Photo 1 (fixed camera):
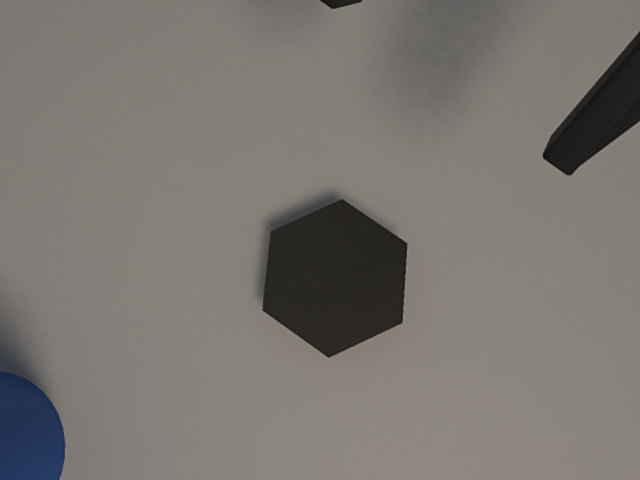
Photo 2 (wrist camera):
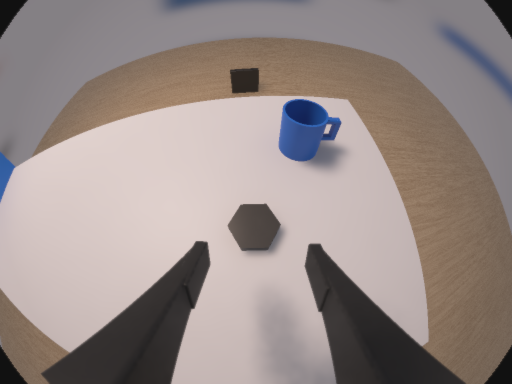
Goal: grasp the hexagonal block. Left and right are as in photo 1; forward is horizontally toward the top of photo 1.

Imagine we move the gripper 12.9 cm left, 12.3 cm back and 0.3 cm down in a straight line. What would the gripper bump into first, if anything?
Nothing
